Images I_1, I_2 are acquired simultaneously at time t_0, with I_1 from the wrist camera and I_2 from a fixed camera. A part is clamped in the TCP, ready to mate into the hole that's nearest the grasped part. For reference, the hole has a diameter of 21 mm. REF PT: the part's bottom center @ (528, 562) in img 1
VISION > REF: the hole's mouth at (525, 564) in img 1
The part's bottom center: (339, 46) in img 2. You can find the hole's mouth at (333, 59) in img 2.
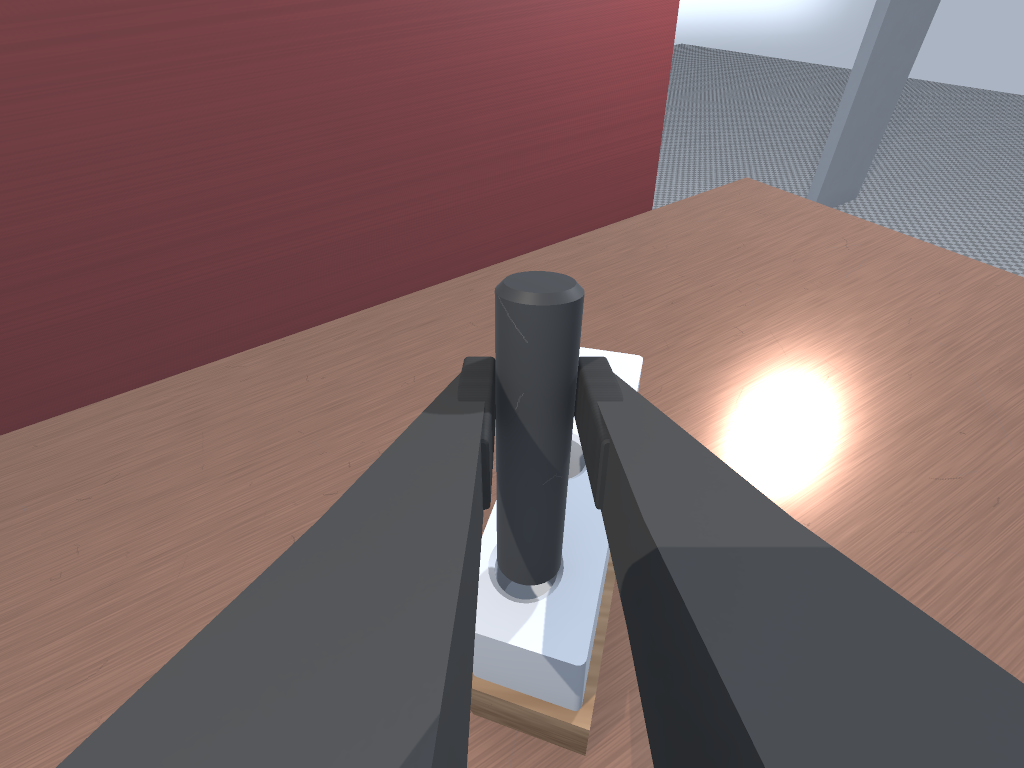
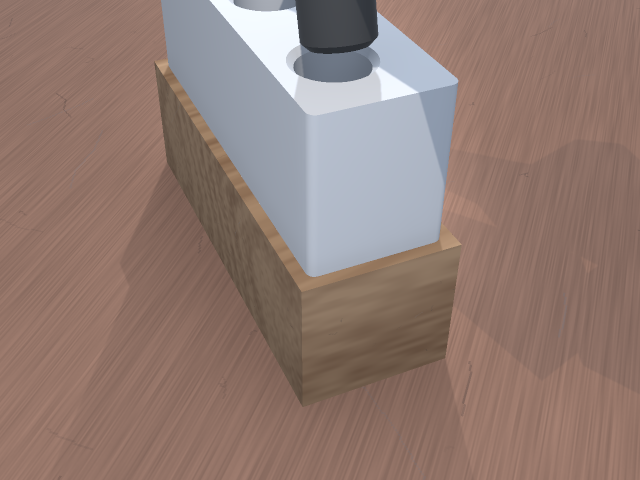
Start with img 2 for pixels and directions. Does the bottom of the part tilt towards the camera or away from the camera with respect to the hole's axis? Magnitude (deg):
towards, 13.6°
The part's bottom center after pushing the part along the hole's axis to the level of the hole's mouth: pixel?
(339, 59)
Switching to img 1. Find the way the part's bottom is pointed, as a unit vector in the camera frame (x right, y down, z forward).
[-0.01, 0.87, 0.49]
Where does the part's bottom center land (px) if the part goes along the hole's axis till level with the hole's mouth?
(529, 567)
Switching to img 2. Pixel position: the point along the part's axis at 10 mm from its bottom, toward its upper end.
(336, 7)
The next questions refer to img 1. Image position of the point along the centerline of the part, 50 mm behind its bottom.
(533, 435)
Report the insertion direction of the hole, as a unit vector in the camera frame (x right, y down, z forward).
[0.07, 0.72, 0.69]
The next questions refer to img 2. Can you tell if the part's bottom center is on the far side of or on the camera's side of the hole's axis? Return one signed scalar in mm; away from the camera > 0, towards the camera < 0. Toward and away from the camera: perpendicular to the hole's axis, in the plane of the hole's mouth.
0.0
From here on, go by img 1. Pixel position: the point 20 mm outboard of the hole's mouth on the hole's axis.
(522, 534)
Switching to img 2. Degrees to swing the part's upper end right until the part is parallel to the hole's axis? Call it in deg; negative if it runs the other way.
6.3
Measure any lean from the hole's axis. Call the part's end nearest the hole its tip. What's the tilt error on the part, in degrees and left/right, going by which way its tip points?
6.3° right
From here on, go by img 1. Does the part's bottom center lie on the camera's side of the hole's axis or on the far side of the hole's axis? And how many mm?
camera's side, 1.2 mm
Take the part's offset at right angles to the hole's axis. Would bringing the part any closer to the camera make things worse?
Yes
